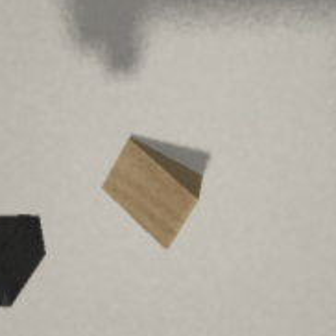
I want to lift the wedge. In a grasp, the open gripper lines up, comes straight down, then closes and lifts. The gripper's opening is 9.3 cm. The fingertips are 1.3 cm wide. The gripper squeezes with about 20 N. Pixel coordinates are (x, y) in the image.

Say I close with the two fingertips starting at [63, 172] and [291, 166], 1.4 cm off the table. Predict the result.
It slips out of the fingers as they lift.
